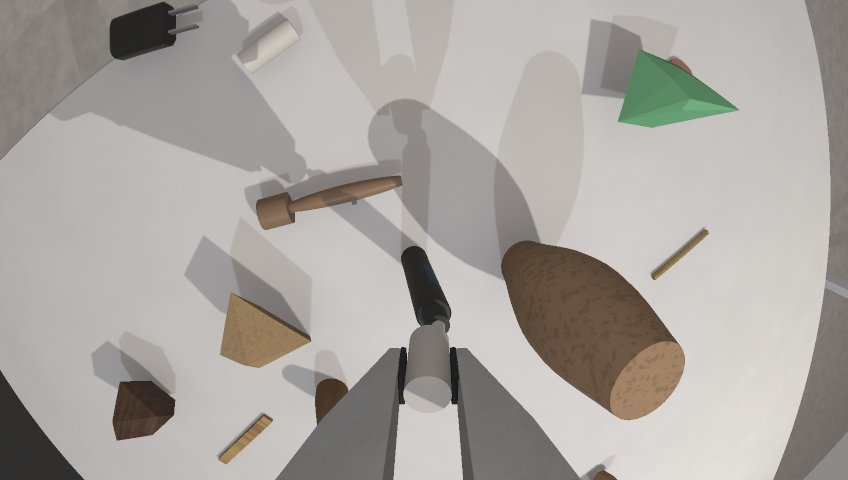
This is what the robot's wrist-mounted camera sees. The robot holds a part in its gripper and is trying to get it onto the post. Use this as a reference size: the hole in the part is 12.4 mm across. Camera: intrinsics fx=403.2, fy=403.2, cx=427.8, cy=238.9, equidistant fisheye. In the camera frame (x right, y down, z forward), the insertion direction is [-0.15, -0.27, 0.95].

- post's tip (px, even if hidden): (441, 334)
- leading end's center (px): (429, 341)
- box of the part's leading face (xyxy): [409, 324, 449, 357]
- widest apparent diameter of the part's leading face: 39 px
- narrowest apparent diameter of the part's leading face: 33 px
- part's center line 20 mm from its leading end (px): (428, 370)
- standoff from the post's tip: 4.0 mm
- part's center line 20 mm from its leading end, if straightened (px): (437, 369)
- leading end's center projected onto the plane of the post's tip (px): (427, 336)
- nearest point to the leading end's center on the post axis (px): (442, 339)
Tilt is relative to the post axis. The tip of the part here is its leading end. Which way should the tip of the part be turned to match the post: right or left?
Left
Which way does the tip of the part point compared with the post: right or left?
Right
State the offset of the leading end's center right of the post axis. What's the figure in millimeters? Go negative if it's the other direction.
-5.3
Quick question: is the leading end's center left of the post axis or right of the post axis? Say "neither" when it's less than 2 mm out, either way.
left
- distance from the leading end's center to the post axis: 5.4 mm
